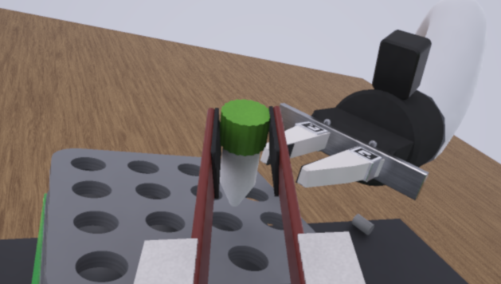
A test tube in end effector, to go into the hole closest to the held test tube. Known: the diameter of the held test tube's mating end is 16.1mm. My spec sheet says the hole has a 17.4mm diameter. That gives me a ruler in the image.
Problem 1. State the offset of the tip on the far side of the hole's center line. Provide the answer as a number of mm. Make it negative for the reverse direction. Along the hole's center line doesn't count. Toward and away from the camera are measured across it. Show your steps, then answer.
Tip at [234, 203], hole at [224, 221]
Gap along the axis ≈ 10.7 mm
Pushed straight in, it lands at [229, 224]
Its miss has a component of 1.9 px towards the camera
Scale that way ≈ 1.05 px/mm
Offset = 1.9 / 1.05 = 1.8 mm
Answer: -1.8

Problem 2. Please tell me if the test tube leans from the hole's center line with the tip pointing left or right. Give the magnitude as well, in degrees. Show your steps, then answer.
Tip at [234, 203]
30 mm back along its center line: [241, 151]
If it were straight, that would be at [249, 143]
The difference has a component of 6.4 px left
At about 2.3 px/mm, that's 6.4 / 2.3 = 2.8 mm
Its tail end leans asin(2.8 / 30) = 5° that way, so its tip points right
Answer: right, 5°

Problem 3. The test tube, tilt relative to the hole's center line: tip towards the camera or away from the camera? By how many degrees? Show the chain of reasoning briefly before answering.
If it were straight, the test tube would be seen about 64° from end-on
It's seen about 46° from end-on
Its tail end leans 64 - 46 = 18° towards the camera, so its tip points away from the camera
Answer: away, 18°

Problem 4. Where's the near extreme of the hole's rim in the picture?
[222, 230]

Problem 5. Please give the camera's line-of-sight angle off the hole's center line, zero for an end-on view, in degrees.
62°

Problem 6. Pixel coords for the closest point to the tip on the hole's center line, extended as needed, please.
[230, 200]

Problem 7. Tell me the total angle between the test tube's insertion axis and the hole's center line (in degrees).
19°
